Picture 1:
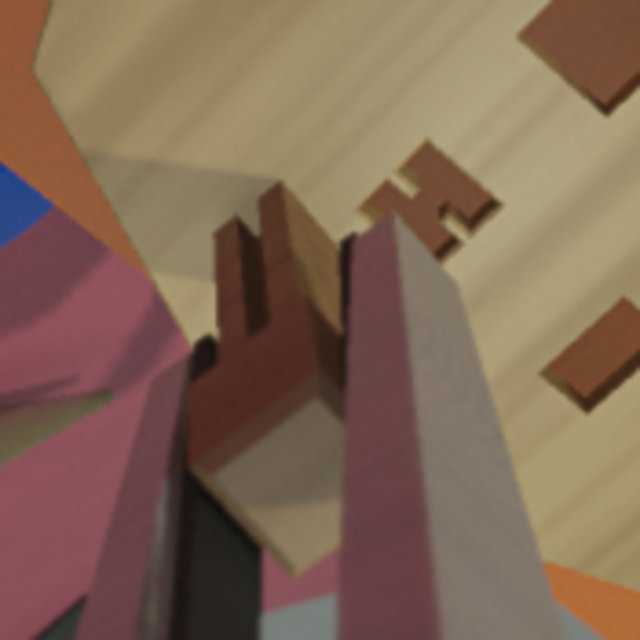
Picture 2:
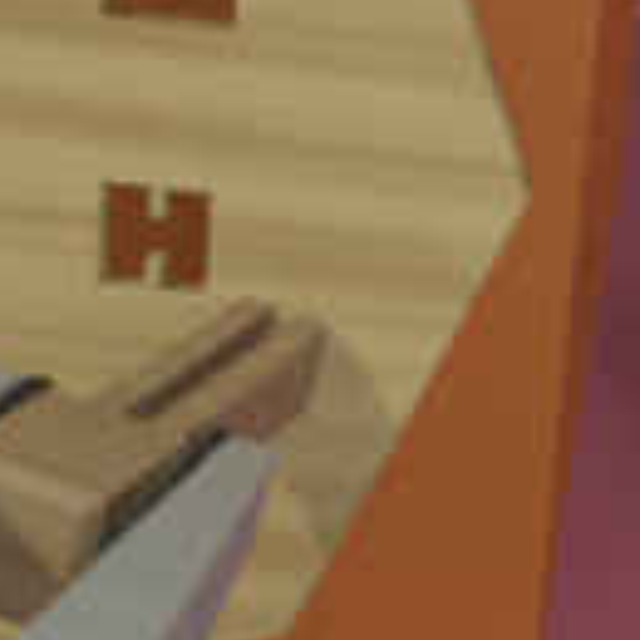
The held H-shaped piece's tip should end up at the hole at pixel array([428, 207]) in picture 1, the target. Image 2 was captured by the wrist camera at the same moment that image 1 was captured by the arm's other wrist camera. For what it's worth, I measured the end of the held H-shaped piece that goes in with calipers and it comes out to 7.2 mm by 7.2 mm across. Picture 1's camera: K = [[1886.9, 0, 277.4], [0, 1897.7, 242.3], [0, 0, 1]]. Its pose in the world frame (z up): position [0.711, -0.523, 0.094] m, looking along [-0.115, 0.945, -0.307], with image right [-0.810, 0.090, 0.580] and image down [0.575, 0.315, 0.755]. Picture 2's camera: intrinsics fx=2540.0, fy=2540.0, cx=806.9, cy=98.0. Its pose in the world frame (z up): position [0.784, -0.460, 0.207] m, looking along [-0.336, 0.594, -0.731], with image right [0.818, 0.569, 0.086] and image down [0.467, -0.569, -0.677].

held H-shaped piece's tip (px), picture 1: (274, 238)
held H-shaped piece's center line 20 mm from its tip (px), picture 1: (287, 332)
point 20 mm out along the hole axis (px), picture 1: (429, 328)
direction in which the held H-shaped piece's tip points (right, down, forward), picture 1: [-0.05, -0.34, 0.94]
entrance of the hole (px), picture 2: (153, 241)
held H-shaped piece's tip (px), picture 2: (277, 352)
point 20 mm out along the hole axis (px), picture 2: (77, 318)
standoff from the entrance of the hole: 1 mm
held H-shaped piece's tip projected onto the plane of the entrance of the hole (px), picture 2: (279, 349)
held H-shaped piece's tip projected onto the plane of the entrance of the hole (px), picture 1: (275, 234)
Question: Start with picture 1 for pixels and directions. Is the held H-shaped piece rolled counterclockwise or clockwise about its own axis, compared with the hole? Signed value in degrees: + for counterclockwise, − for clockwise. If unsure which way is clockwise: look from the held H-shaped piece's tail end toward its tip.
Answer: -10
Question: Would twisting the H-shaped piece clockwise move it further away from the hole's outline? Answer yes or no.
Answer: Yes
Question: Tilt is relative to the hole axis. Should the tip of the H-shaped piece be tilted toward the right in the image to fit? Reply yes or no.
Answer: yes
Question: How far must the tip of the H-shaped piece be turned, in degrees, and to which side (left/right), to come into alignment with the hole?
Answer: 6 degrees, right
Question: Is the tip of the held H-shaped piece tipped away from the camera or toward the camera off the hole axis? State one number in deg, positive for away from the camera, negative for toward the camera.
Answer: +7
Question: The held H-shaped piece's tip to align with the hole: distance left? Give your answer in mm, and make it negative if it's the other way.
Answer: -12
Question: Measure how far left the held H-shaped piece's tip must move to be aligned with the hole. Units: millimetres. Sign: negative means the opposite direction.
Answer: -12
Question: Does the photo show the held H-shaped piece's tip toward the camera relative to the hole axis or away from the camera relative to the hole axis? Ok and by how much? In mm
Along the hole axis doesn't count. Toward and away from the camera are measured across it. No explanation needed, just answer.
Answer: away, 3 mm
